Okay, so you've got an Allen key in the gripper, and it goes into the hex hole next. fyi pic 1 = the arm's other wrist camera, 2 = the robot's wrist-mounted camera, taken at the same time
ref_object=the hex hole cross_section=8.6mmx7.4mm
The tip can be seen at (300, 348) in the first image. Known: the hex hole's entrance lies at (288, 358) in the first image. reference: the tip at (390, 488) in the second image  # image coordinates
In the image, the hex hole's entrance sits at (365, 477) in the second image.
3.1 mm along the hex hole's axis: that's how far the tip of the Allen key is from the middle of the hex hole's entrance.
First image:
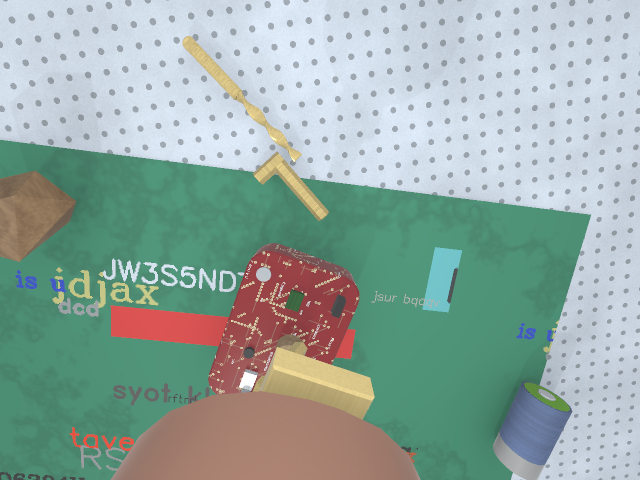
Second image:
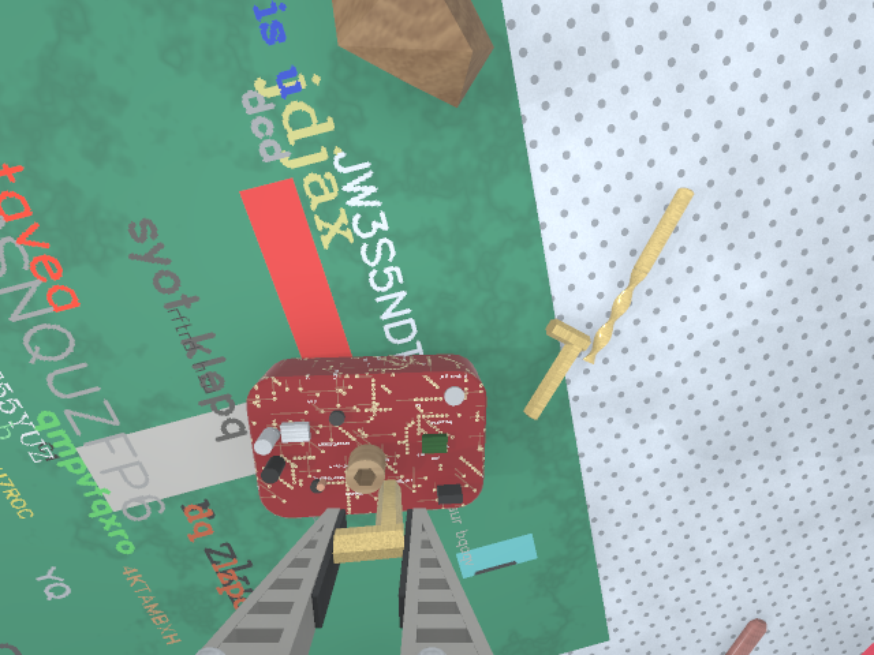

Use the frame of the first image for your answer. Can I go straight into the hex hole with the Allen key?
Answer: No. Tilt the Allen key's tail end 18° to the right and 7° away from the viewer, pivoting on its tip. Shift the Allen key 6 mm to the left and 8 mm away from the viewer. Then guide it straight in.
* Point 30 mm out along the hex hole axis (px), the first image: (282, 402)
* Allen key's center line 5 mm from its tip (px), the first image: (296, 352)
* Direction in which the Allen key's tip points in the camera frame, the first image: [0.27, -0.03, 0.96]
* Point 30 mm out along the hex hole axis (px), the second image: (355, 541)
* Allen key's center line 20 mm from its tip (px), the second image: (389, 511)
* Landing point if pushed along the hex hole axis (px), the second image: (390, 483)
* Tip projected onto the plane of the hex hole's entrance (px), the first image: (300, 344)
